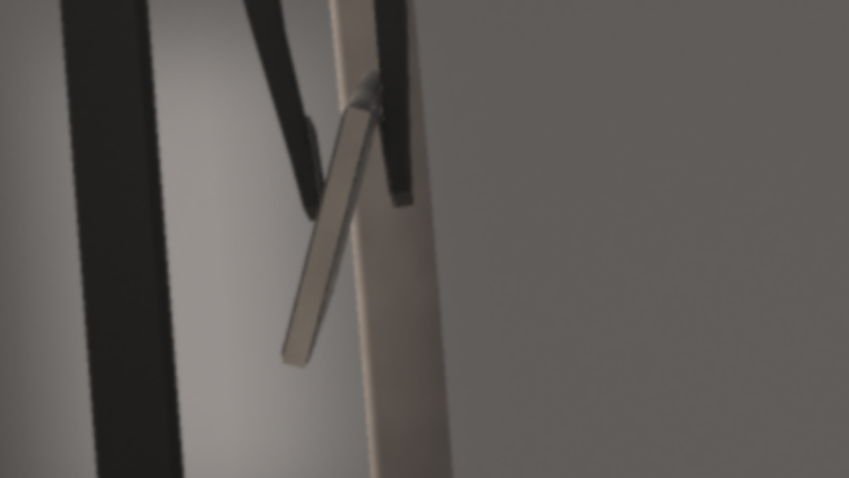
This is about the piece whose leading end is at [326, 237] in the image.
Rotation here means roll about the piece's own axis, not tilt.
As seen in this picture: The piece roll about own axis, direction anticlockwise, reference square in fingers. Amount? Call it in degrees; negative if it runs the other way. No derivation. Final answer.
-24.4
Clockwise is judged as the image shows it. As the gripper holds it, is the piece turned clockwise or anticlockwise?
Clockwise
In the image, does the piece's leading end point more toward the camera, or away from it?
Toward
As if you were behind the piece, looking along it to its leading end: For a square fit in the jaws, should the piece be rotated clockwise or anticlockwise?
Clockwise
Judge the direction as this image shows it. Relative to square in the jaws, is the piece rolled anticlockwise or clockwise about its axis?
Clockwise
